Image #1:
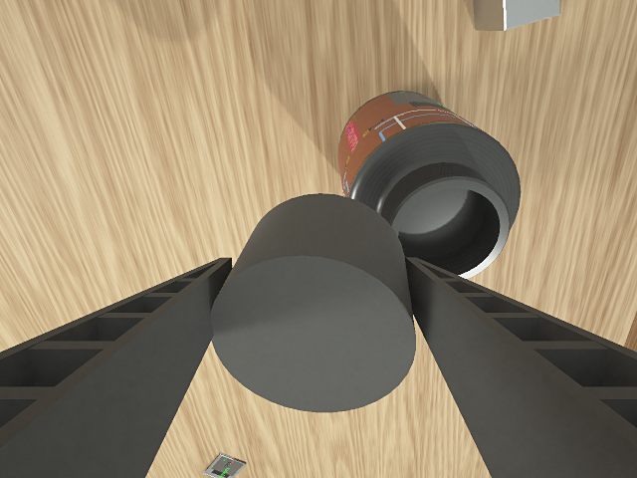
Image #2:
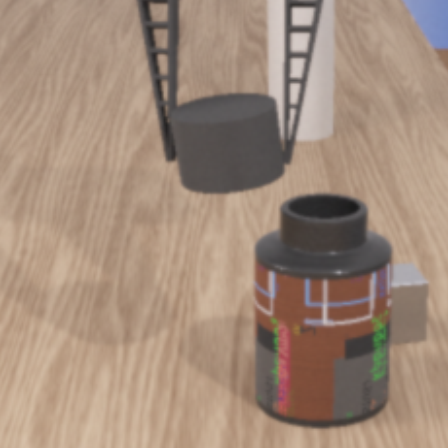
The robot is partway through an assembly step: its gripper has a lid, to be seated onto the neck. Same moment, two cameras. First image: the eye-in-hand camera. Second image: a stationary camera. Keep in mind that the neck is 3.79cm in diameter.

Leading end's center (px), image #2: (233, 176)
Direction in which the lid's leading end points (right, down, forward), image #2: [0.08, 0.93, 0.36]
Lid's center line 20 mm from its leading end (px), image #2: (227, 131)
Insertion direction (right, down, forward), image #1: [0.00, -0.47, 0.88]
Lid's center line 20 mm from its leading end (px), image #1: (316, 312)
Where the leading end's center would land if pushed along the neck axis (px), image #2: (233, 206)
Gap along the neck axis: 14 mm
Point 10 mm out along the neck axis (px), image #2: (324, 184)
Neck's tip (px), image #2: (324, 206)
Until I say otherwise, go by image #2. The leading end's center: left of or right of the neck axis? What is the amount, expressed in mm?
38 mm left
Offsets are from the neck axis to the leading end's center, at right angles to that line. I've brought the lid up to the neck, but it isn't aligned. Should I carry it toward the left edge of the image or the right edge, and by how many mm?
The right edge, 38 mm
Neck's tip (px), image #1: (448, 235)
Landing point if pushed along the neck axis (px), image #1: (324, 242)
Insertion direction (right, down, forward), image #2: [-0.04, 0.94, 0.34]
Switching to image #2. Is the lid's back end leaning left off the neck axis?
Yes
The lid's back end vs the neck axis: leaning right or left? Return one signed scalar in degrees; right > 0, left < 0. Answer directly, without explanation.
-7
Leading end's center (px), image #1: (324, 266)
